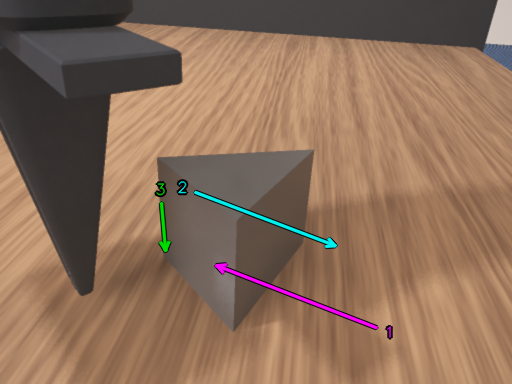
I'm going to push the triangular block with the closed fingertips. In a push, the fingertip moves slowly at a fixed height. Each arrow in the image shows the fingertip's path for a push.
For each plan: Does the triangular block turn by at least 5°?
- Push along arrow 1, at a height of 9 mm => Yes.
